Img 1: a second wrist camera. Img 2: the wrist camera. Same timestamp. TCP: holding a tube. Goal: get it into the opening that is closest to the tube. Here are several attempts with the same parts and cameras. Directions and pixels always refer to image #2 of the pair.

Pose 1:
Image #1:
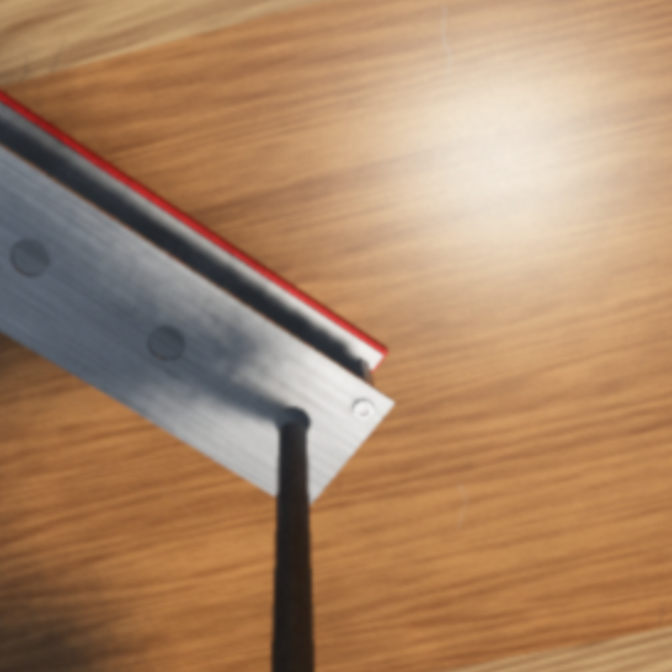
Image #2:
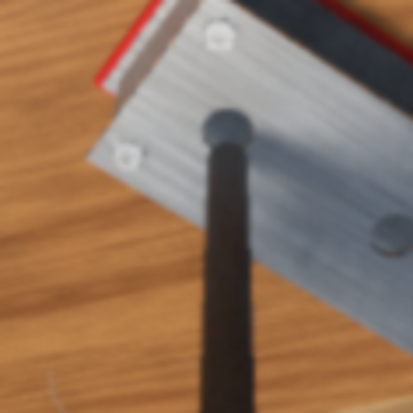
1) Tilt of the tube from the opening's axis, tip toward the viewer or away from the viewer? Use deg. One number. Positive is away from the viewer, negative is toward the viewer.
0
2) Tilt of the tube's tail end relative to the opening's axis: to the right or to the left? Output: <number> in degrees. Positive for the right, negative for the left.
0
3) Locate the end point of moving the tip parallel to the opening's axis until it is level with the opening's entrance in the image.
(227, 136)

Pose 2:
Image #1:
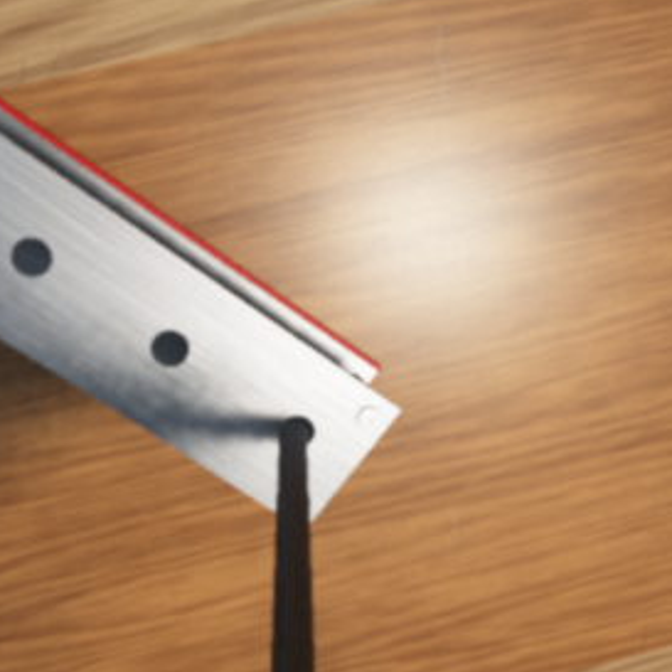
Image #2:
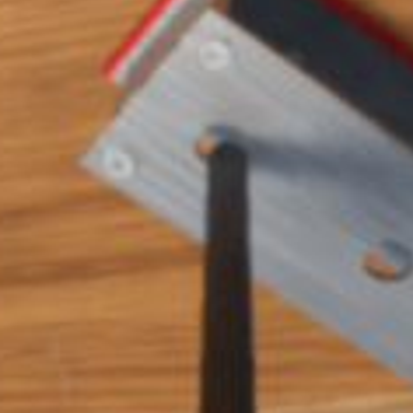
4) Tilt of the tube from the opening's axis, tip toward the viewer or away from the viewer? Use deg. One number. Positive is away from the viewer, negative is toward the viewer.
6
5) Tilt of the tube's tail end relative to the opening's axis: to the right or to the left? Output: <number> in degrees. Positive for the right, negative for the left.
5
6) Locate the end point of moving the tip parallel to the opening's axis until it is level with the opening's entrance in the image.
(229, 150)
